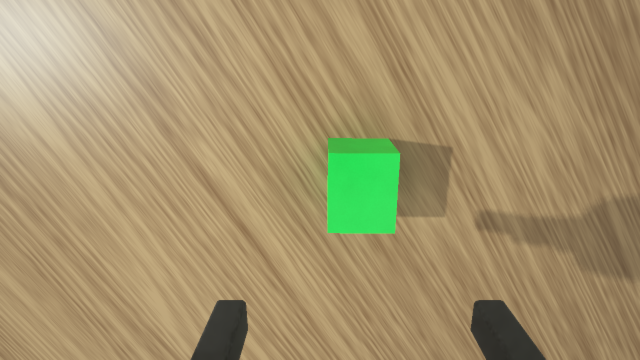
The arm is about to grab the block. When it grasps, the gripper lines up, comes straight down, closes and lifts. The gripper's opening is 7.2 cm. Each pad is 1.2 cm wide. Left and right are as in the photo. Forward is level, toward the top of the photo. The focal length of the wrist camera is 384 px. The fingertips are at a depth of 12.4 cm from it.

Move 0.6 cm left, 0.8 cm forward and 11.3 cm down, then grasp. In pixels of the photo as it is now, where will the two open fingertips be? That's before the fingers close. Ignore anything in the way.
(274, 183) and (394, 182)

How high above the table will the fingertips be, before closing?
1.9 cm

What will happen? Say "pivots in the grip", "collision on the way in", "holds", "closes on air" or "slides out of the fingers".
holds

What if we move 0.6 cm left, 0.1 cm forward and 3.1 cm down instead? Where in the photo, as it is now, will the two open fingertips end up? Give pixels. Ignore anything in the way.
(247, 263) and (428, 263)

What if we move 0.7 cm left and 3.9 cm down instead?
(249, 255) and (420, 255)

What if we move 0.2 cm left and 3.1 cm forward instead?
(235, 227) and (477, 226)

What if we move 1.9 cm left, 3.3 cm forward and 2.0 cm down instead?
(198, 197) and (405, 196)
